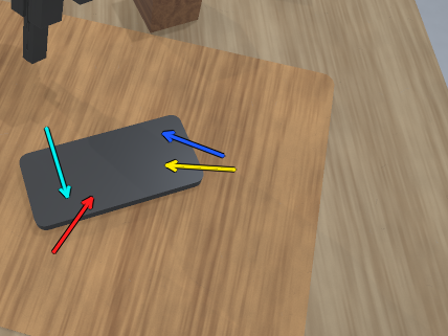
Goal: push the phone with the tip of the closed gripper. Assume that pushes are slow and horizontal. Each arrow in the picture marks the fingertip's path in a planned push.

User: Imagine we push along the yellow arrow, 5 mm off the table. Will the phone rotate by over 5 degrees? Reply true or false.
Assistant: false
